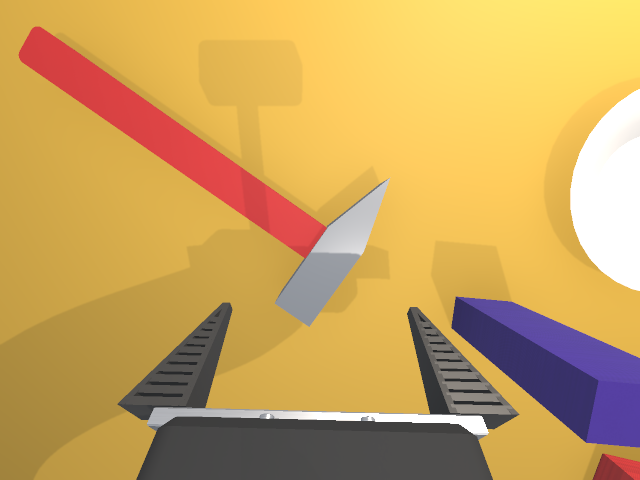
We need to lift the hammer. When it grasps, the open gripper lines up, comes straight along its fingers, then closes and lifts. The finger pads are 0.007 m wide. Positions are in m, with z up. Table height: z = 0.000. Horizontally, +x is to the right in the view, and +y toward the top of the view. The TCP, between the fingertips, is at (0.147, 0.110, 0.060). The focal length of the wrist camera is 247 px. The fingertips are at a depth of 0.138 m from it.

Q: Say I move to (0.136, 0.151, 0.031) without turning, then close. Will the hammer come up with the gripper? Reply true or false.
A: false

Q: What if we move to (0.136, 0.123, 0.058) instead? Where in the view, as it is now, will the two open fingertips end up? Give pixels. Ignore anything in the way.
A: (211, 282) and (386, 286)

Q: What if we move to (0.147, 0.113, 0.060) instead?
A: (231, 301) and (408, 305)
